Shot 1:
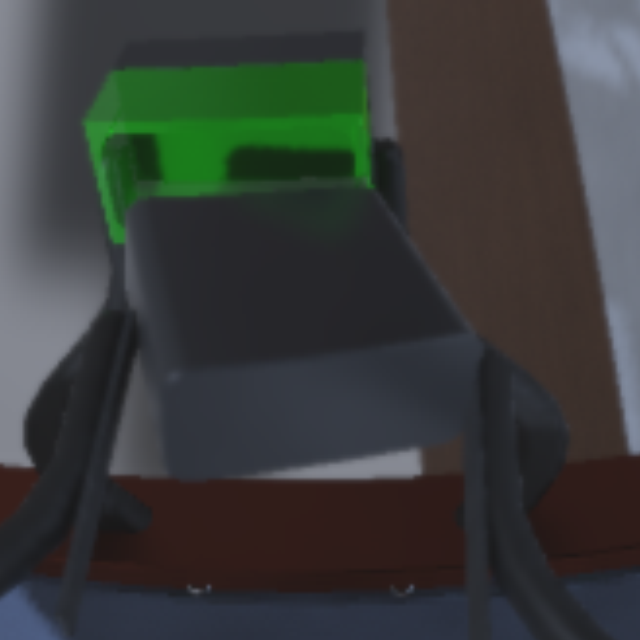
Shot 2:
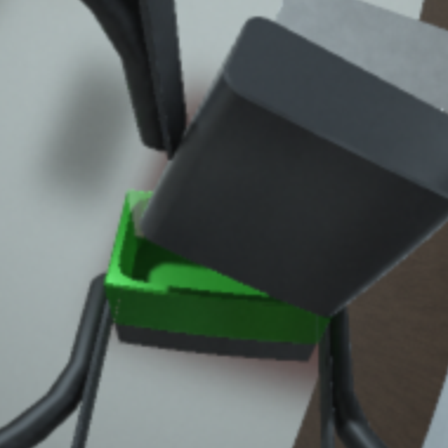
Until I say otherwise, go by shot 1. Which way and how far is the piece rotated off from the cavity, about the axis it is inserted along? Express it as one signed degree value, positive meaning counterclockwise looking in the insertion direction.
-11°
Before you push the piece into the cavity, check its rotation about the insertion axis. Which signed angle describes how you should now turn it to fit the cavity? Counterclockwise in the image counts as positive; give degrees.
+11°
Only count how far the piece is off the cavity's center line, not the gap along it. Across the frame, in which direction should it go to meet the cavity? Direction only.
left
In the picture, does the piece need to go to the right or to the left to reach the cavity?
It needs to go to the left.
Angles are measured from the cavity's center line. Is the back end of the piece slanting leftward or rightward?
It slants rightward.
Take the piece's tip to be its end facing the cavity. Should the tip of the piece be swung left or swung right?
It should be swung right.
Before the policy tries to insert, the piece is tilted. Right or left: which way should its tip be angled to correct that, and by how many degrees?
Right, 18 degrees
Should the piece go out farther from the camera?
No
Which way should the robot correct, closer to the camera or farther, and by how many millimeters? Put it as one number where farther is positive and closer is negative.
-2.1 mm
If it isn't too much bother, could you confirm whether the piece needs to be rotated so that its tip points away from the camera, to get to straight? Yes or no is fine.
No
